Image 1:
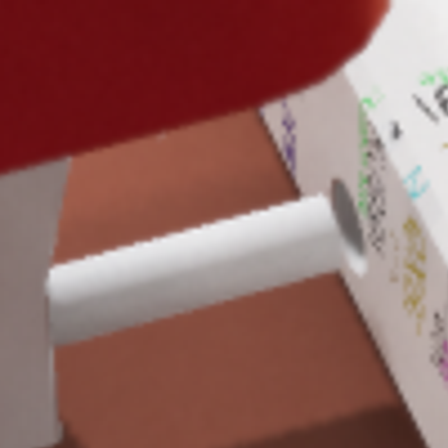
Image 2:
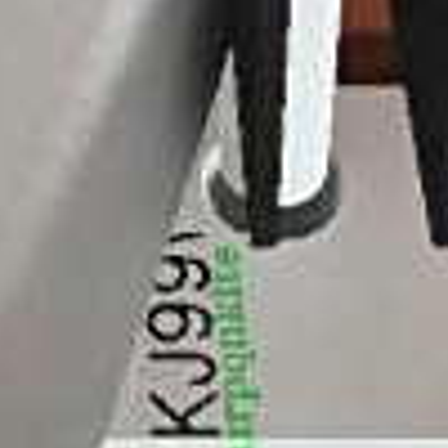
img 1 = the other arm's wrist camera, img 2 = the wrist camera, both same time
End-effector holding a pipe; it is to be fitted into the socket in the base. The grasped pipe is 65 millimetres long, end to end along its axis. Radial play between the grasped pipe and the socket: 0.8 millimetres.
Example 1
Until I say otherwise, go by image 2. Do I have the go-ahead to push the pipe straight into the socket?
Yes. It's lined up and straight, so guide it straight in.
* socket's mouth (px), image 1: (348, 226)
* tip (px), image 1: (329, 232)
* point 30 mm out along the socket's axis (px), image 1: (62, 304)
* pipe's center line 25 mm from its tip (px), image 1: (91, 297)
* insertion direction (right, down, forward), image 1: [0.93, -0.30, 0.20]
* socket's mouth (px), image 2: (271, 182)
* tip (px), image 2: (272, 161)
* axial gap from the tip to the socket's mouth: 2.0 mm
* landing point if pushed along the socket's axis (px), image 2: (271, 180)
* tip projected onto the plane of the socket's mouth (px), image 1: (348, 227)
